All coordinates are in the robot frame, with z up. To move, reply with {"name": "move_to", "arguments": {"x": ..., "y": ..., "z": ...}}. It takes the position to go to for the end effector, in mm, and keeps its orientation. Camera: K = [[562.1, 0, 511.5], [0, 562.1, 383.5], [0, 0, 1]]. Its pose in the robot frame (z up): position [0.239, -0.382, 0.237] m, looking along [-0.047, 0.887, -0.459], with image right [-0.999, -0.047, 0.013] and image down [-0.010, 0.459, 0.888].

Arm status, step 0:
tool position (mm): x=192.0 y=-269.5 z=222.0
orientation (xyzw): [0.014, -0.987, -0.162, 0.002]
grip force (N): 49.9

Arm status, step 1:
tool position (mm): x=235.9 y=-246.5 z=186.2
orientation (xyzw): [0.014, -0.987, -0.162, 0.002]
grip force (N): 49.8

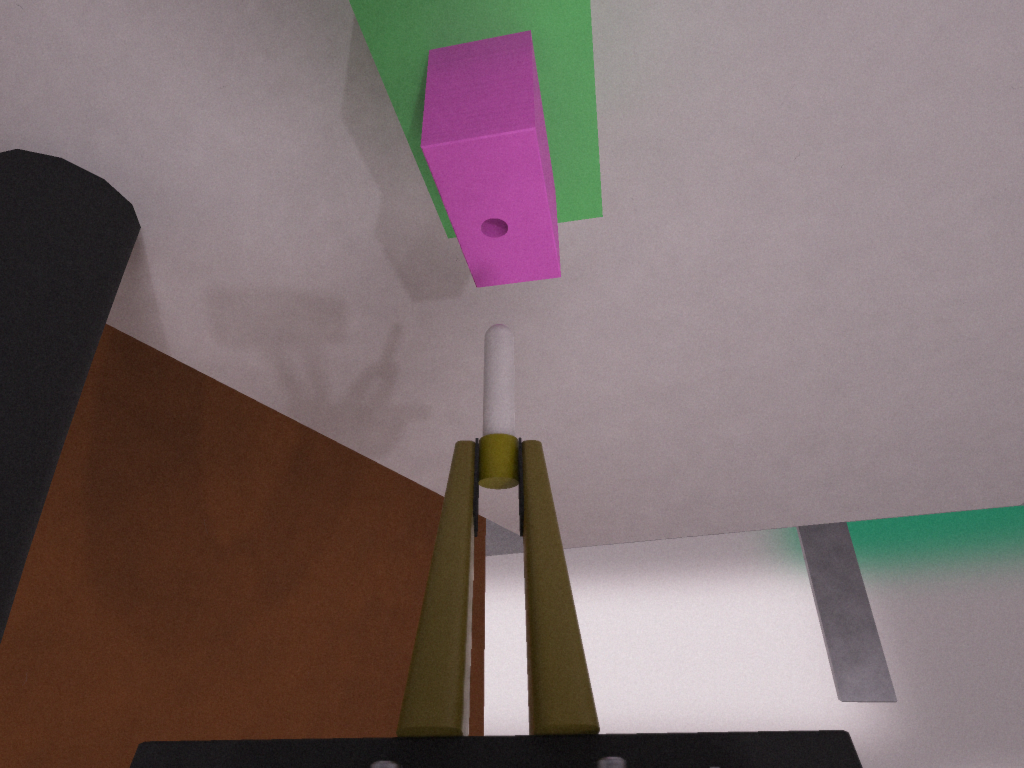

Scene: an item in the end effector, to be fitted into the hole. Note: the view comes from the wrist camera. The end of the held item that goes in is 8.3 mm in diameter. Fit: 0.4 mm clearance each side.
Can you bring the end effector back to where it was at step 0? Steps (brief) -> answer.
Now at x=235.9 y=-246.5 z=186.2
Move by x=-43.9 y=-23.0 z=35.8
x: 235.9 - 43.9 = 192.0
y: -246.5 - 23.0 = -269.5
z: 186.2 + 35.8 = 222.0
Answer: {"name": "move_to", "arguments": {"x": 192.0, "y": -269.5, "z": 222.0}}
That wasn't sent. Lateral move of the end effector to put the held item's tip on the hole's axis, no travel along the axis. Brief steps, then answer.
Now at x=235.9 y=-246.5 z=186.2
Move by x=1.3 y=7.0 z=0.0
x: 235.9 + 1.3 = 237.2
y: -246.5 + 7.0 = -239.5
z: 186.2 + 0.0 = 186.2
Answer: {"name": "move_to", "arguments": {"x": 237.2, "y": -239.5, "z": 186.2}}
